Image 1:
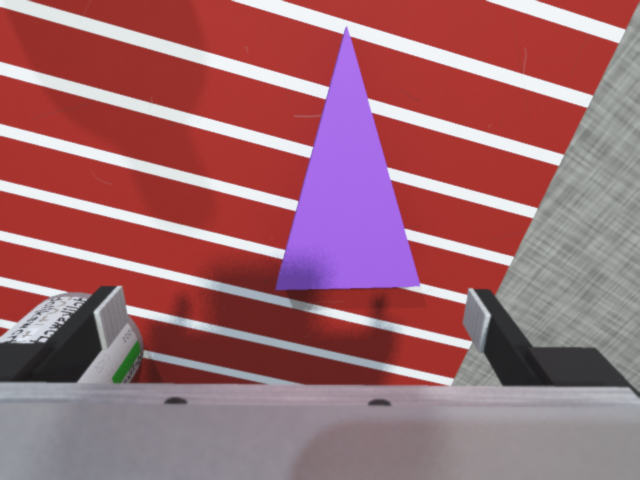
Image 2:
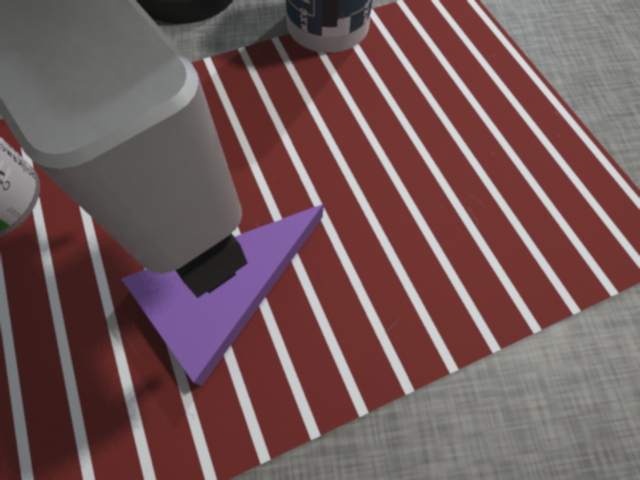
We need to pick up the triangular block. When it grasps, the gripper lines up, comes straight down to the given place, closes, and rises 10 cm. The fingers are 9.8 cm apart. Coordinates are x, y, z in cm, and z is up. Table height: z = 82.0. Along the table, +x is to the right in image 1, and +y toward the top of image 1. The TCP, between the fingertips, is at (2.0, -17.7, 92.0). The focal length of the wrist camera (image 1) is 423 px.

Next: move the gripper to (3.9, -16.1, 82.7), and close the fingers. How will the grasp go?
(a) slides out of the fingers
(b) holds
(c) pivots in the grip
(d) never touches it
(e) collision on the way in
b

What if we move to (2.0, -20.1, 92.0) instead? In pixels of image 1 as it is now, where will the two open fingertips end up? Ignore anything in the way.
(140, 372) and (454, 374)

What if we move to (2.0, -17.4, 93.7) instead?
(93, 331) and (489, 334)

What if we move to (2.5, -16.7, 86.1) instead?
(195, 207) and (434, 209)

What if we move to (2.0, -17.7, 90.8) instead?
(141, 284) and (453, 286)

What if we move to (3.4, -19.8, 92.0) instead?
(184, 362) and (502, 364)

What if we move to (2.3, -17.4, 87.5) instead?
(183, 237) and (438, 239)

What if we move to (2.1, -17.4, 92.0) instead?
(129, 295) and (471, 298)

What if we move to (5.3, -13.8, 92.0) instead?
(229, 171) and (615, 174)
